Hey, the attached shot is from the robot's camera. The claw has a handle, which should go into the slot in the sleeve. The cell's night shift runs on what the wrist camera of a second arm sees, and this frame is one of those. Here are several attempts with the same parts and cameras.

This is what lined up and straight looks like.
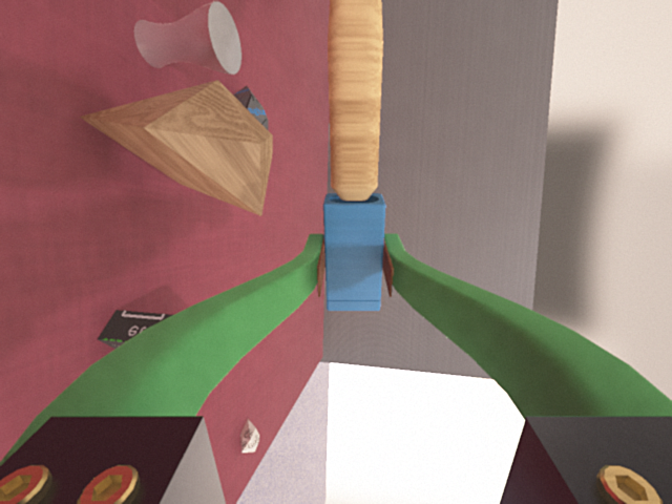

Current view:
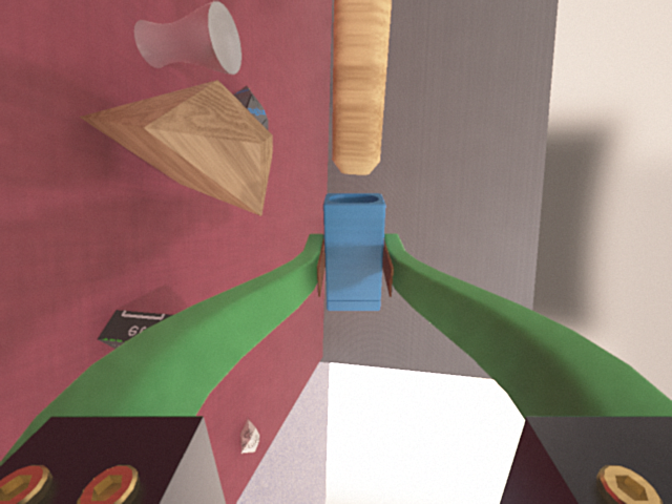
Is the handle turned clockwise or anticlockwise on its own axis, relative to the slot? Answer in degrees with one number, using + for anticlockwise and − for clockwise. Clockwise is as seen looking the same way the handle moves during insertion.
-8

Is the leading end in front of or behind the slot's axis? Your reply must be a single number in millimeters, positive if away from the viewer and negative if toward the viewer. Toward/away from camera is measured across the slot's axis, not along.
0.1

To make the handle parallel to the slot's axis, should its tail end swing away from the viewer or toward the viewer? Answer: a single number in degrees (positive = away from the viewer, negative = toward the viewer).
-1

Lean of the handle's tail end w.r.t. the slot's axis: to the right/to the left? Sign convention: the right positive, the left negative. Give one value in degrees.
2
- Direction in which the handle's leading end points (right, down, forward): [-0.03, 0.91, 0.41]
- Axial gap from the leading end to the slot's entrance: 8.5 mm

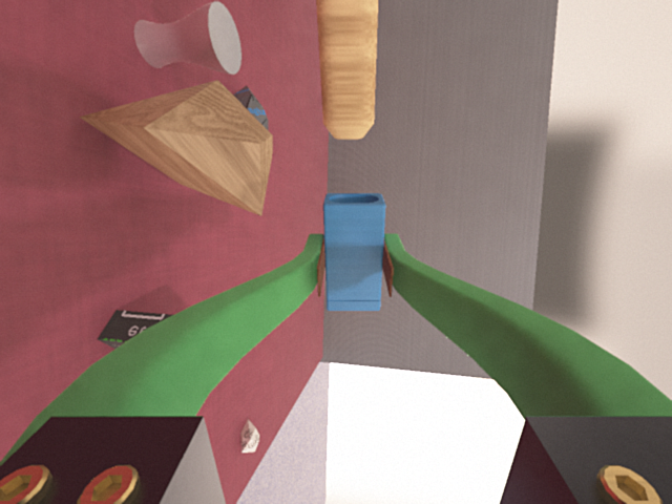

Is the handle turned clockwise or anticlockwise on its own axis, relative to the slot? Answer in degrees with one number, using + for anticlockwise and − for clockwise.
0

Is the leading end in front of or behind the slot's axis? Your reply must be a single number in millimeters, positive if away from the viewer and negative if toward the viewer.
-0.1

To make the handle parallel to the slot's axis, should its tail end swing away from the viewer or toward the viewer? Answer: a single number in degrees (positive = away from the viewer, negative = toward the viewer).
11

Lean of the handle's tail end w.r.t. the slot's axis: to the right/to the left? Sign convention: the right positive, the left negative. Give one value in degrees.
-1
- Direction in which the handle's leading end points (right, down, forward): [0.01, 0.81, 0.59]
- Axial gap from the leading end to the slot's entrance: 19.6 mm

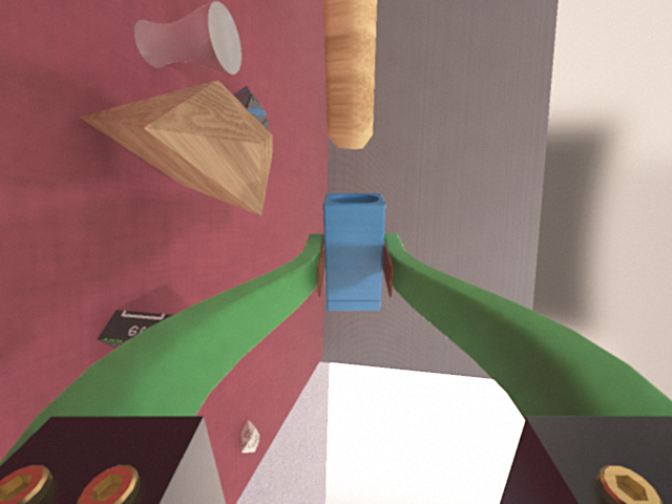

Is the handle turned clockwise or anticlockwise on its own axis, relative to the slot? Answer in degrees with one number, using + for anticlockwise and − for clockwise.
-35

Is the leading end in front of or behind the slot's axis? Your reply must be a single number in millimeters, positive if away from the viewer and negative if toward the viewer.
3.0

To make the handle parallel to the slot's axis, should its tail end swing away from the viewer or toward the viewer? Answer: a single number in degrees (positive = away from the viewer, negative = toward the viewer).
0

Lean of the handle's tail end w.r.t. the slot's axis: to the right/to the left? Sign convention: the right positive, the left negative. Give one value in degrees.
0
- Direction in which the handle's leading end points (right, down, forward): [0.00, 0.90, 0.43]
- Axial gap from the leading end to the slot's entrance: 16.0 mm

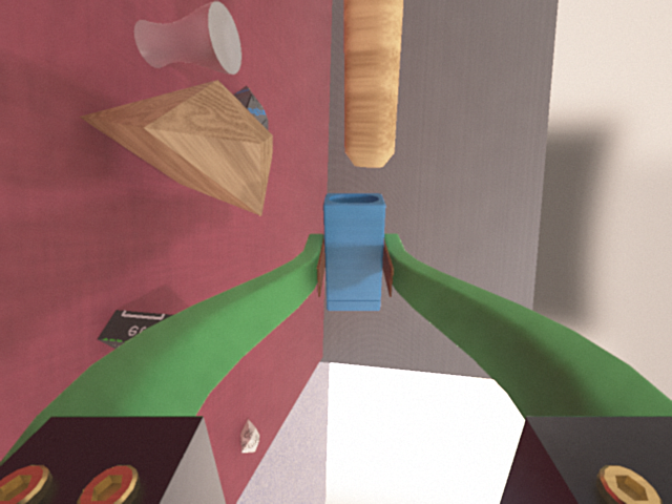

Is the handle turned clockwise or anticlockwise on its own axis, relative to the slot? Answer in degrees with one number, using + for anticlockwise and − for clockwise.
-24

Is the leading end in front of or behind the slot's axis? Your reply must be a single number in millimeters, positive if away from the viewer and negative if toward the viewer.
-3.5

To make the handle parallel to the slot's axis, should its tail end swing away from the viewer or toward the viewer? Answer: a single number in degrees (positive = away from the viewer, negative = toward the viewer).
0

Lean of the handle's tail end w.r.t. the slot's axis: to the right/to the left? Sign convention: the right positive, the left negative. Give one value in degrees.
0
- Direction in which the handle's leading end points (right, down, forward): [0.00, 0.90, 0.43]
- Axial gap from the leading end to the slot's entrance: 11.4 mm

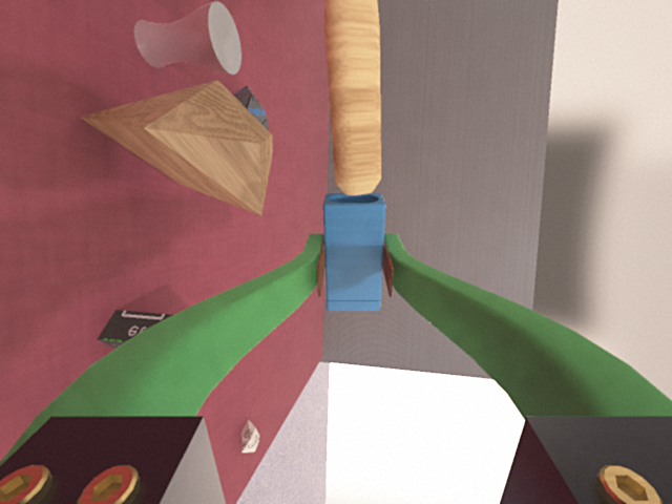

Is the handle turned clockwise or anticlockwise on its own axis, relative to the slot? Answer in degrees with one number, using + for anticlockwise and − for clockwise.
26

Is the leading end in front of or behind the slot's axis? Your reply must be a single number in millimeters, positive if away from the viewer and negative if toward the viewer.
-3.2

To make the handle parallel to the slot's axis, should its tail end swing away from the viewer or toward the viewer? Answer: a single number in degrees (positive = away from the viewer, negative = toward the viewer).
-3

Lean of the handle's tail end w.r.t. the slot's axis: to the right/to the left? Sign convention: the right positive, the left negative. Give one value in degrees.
-3
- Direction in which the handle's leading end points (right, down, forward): [0.05, 0.92, 0.39]
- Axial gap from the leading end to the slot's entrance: 2.8 mm

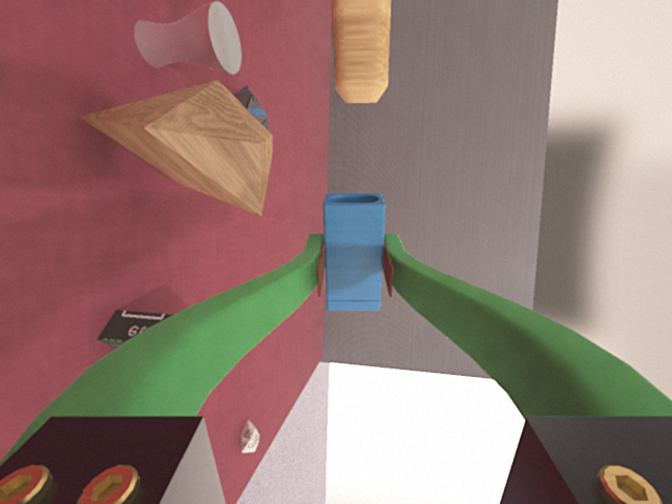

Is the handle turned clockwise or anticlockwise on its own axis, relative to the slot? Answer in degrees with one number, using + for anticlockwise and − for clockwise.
-5

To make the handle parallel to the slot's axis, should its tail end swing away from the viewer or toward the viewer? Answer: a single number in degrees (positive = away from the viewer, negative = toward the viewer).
3

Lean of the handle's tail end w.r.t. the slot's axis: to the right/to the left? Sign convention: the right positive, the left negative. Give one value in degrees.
-1
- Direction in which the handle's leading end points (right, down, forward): [0.02, 0.88, 0.47]
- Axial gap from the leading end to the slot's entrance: 29.0 mm

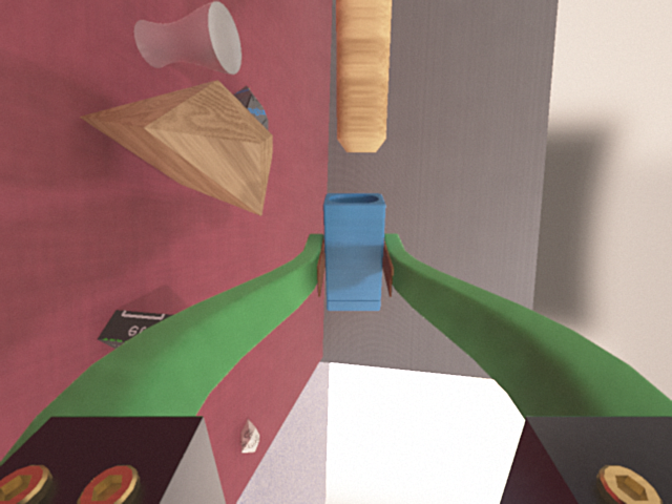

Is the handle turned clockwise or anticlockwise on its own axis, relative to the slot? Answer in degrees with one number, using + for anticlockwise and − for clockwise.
0

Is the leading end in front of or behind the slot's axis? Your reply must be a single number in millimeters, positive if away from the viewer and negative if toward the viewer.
0.7

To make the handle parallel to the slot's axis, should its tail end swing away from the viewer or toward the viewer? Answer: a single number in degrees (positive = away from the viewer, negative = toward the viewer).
-6

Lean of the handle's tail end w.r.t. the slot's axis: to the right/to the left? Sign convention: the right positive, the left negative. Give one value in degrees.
0
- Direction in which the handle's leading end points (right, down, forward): [-0.01, 0.95, 0.32]
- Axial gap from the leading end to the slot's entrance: 14.9 mm
